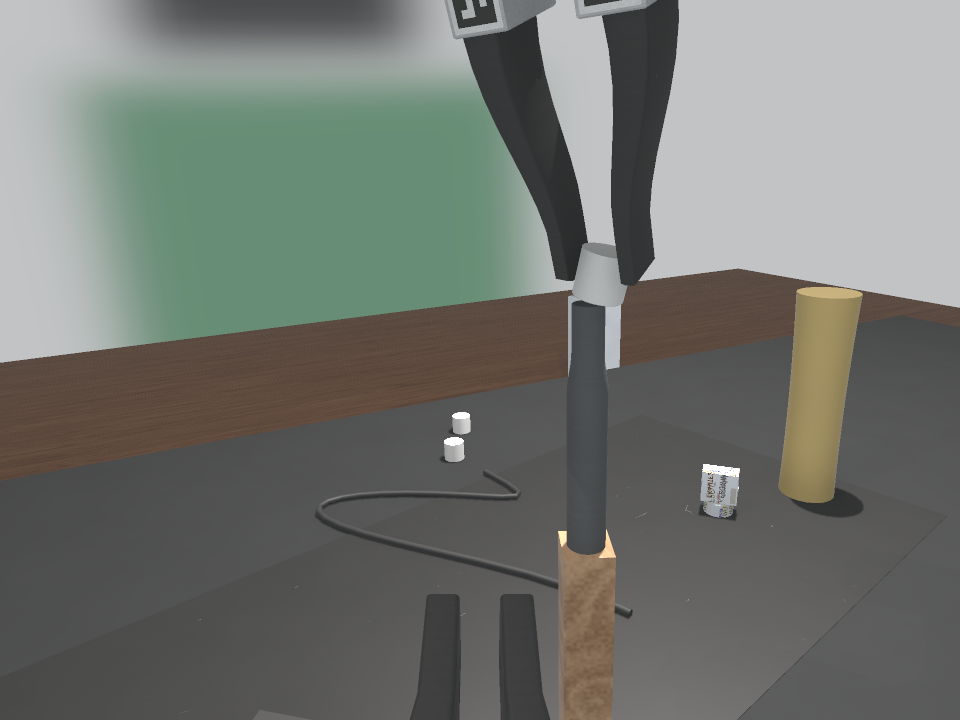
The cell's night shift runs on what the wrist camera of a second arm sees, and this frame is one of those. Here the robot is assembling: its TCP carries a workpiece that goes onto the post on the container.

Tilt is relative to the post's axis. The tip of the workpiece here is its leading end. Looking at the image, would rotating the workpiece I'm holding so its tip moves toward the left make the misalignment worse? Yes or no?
Yes

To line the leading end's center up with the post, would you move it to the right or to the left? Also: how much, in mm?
left, 3 mm

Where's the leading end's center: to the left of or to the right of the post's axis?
right

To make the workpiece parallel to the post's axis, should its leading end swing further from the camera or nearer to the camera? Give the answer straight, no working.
nearer

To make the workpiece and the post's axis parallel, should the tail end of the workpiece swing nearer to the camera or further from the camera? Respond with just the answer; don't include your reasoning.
further

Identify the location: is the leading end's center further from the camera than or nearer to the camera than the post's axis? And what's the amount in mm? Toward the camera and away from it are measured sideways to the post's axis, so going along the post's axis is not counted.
nearer, 2 mm

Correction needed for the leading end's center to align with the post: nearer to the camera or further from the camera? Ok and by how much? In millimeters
further, 2 mm

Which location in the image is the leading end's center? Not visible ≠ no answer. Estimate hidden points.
(597, 297)

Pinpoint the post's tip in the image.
(588, 303)

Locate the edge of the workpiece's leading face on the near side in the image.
(596, 305)

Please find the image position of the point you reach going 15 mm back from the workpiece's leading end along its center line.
(608, 252)

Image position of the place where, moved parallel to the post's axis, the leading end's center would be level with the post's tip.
(597, 304)

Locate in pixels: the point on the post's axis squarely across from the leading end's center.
(588, 296)

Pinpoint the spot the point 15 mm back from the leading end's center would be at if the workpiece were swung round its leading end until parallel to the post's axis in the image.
(597, 250)

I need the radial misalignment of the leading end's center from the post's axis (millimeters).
3 mm

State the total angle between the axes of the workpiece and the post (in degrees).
13.5°
